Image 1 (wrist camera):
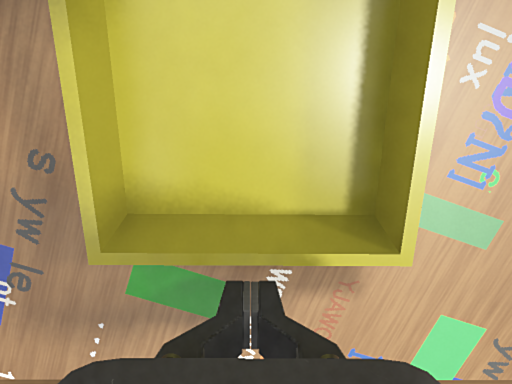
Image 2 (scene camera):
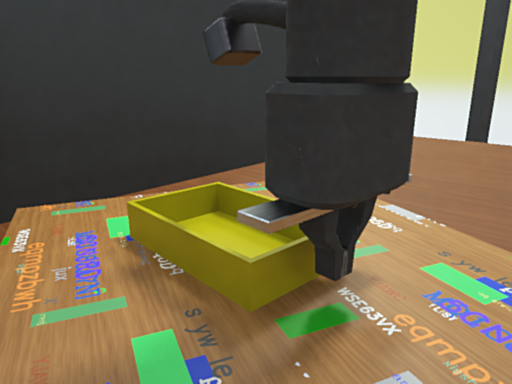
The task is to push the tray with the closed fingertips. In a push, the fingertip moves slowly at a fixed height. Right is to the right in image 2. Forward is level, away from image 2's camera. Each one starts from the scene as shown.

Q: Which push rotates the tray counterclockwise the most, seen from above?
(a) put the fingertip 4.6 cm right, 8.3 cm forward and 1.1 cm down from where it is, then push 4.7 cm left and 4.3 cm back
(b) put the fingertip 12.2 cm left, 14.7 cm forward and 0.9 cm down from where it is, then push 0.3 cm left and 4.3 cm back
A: (b)

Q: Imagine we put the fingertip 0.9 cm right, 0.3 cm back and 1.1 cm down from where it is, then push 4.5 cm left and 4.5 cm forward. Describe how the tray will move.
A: It slides along with almost no turn.

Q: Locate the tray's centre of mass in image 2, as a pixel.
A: [230, 236]

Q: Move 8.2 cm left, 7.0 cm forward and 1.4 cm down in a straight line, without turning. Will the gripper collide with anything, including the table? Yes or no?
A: Yes

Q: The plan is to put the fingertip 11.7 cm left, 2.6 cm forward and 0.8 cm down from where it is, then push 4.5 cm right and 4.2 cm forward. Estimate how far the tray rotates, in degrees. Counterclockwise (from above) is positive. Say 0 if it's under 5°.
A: 0

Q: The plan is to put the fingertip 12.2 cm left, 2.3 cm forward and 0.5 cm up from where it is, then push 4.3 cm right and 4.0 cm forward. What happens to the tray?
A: It slides along with almost no turn.

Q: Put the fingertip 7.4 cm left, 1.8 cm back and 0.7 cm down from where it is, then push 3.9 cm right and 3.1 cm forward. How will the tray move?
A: It slides, and turns counterclockwise by about 20° (seen from above).

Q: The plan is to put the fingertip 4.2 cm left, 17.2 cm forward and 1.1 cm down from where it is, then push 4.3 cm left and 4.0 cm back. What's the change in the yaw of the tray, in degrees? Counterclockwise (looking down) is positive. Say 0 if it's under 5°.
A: 18

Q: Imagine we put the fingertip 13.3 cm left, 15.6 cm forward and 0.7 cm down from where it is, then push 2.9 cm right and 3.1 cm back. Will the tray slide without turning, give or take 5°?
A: Yes.

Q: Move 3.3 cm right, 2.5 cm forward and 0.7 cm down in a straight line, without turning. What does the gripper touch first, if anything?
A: Nothing
